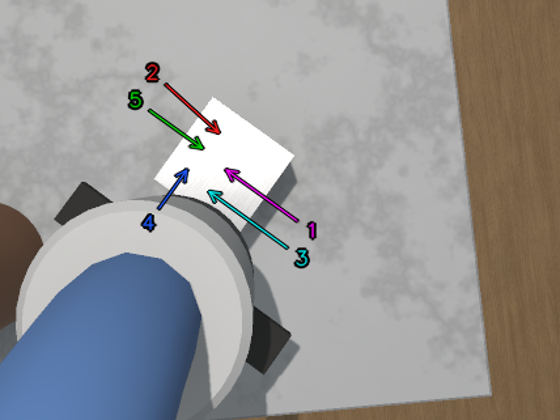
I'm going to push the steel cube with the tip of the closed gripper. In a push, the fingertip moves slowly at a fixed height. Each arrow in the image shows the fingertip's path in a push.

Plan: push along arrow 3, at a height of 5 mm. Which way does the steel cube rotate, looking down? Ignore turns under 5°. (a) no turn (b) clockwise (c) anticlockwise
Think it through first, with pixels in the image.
The push goes from (286, 247) to (209, 191).
In the image, it goes mostly left.
The center of mass is at (227, 167).
The push's line passes below the center of mass.
Pushing left, below the center of mass, turns it clockwise.
Answer: b
